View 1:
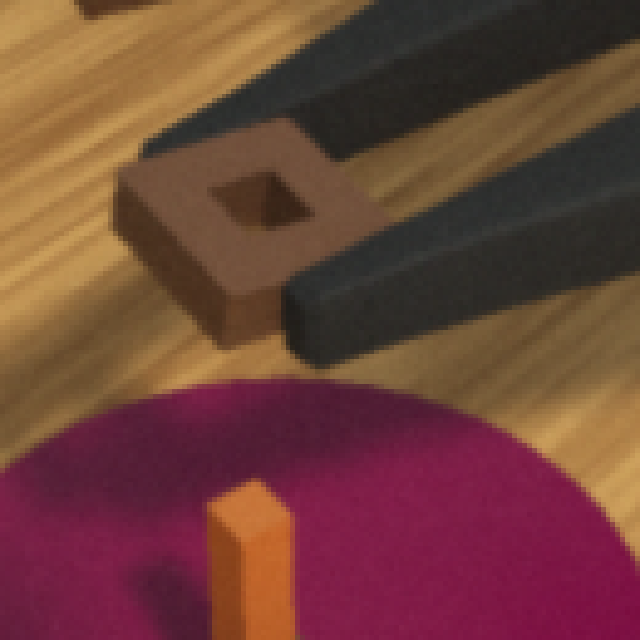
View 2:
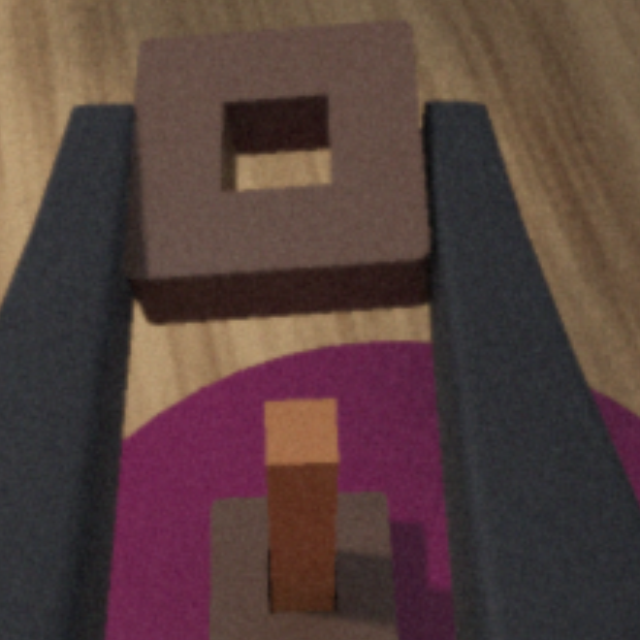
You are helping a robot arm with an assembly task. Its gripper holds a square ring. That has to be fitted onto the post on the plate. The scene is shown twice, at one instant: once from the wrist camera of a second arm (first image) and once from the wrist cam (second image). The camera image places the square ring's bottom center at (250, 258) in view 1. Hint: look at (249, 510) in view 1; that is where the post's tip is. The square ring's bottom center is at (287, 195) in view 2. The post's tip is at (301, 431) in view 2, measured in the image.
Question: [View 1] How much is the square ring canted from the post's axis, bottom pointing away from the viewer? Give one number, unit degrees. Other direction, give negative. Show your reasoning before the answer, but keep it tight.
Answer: If it were straight, the square ring would be seen about 51° from end-on
It's seen about 50° from end-on
Its top leans 51 - 50 = 1° toward the viewer, so its bottom points away from the viewer
So: 1

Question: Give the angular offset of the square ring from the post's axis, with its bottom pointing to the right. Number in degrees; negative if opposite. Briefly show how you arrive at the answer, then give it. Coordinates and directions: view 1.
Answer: Bottom at (250, 258)
10 mm back along its center line: (263, 192)
If it were straight, that would be at (248, 190)
The difference has a component of 14.4 px to the right
At about 8.78 px/mm, that's 14.4 / 8.78 = 1.6 mm
Its top leans asin(1.6 / 10) = 9° that way, so its bottom points to the left
So: -9

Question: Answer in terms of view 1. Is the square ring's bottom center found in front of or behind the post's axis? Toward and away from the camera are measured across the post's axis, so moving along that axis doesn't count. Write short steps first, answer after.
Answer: View 1: bottom at (250, 258), post at (249, 510)
View 2: bottom at (287, 195), post at (301, 431)
Let g be the gap along the axis, d the offset away from view 1's camera, and s the offset to the right in view 1
s ≈ 1.1 mm
In view 1 it looks 29.3 mm out along the axis: 0.69 g + 0.72 d = 29.3
In view 2 it looks 20.8 mm out along the axis: 0.5 g - 0.48 d - 0.72 s = 20.8
Solving: g = 42.8 mm, d = -0.4 mm
So: in front

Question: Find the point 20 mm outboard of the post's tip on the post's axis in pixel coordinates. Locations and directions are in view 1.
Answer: (245, 398)

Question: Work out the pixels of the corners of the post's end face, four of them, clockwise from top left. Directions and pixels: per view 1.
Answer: (205, 505), (255, 479), (292, 514), (242, 542)

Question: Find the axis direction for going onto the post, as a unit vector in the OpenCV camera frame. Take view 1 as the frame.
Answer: [0.01, 0.78, 0.63]

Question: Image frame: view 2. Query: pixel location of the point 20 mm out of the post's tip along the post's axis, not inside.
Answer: (300, 332)

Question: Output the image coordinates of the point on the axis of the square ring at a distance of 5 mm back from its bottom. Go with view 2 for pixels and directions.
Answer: (280, 164)

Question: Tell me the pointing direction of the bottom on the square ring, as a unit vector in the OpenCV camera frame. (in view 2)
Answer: [0.06, 0.56, 0.83]

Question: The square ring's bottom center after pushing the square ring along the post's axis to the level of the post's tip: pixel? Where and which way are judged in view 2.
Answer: (291, 435)

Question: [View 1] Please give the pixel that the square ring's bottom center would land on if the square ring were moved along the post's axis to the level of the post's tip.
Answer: (257, 513)

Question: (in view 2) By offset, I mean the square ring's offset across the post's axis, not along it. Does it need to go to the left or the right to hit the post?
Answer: right

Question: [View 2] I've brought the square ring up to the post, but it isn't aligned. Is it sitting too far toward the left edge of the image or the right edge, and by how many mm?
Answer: The left edge, 1.2 mm
